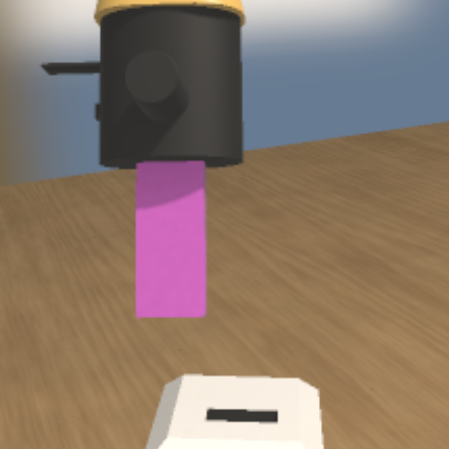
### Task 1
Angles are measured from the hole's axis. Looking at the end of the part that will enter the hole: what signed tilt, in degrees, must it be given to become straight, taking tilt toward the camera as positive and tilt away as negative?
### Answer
-19°

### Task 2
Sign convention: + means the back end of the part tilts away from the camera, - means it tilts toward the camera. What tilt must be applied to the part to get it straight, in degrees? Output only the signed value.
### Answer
-19

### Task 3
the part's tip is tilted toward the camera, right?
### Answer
yes

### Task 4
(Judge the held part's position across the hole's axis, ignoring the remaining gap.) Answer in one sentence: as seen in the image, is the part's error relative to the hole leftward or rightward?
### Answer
Its error is leftward.

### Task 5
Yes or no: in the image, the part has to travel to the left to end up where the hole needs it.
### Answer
No

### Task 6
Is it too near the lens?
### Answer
No
